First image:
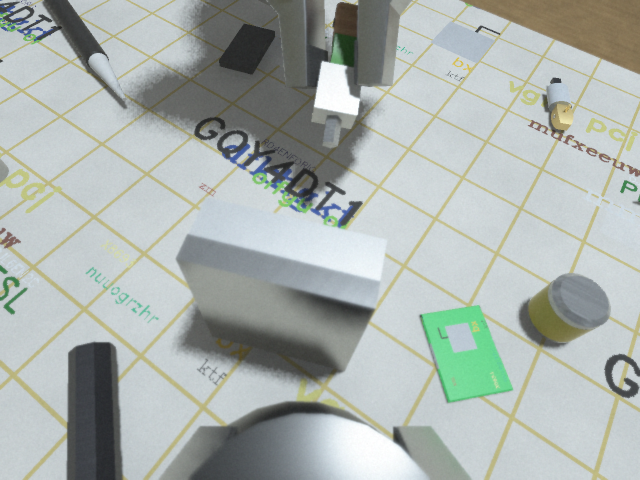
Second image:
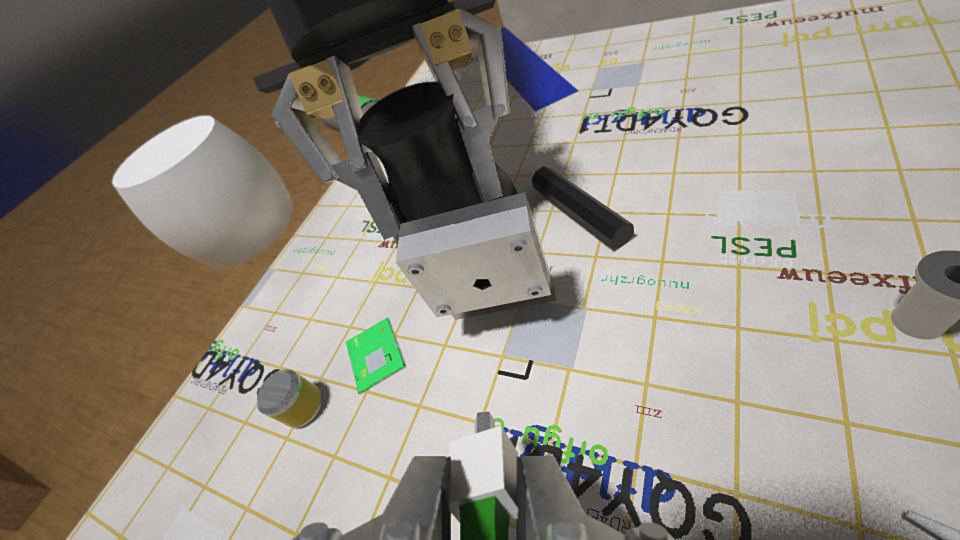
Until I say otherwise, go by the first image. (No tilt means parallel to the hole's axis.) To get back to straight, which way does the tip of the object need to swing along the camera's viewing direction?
Toward the camera
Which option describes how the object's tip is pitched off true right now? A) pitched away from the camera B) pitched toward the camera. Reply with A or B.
A
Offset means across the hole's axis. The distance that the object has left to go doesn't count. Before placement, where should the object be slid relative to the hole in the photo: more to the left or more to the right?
It should be slid more to the left.
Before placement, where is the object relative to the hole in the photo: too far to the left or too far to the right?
It's too far to the right.
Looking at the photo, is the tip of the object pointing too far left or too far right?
It's pointing too far right.
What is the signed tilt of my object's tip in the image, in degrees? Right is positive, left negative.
8°
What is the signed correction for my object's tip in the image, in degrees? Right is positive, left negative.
-8°
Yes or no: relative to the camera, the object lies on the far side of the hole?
Yes
